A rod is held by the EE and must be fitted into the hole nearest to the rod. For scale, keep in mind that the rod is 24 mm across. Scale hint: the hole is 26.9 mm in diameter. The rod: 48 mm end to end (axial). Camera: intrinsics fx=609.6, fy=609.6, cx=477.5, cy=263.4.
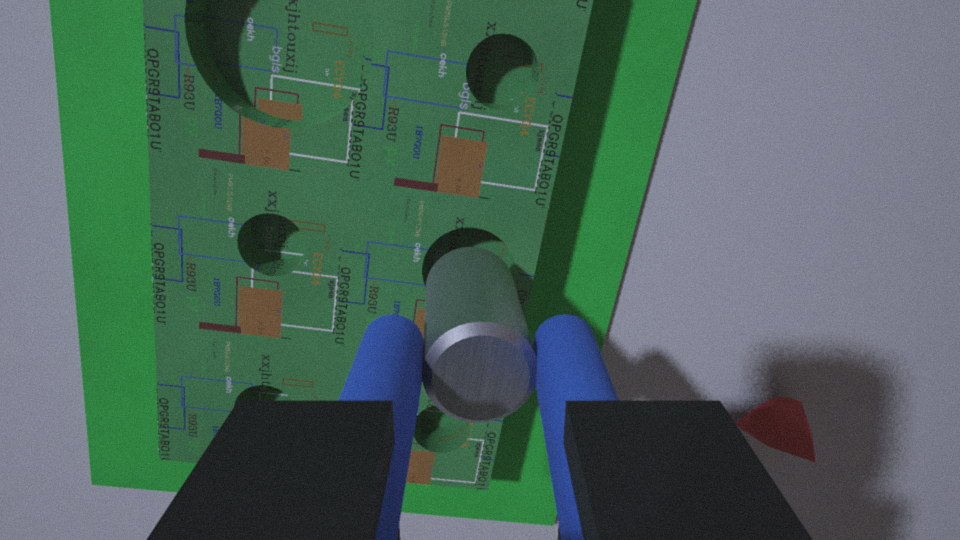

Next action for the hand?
It's lined up and straight, so push it straight in.
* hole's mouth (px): (468, 271)
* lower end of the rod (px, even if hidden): (469, 285)
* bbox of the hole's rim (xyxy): [422, 227, 514, 312]
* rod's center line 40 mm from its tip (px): (478, 359)
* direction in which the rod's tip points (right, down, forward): [-0.06, -0.36, 0.93]
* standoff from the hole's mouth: 9 mm
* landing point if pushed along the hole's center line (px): (468, 272)
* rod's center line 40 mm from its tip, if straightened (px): (476, 361)
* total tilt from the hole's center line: 1°
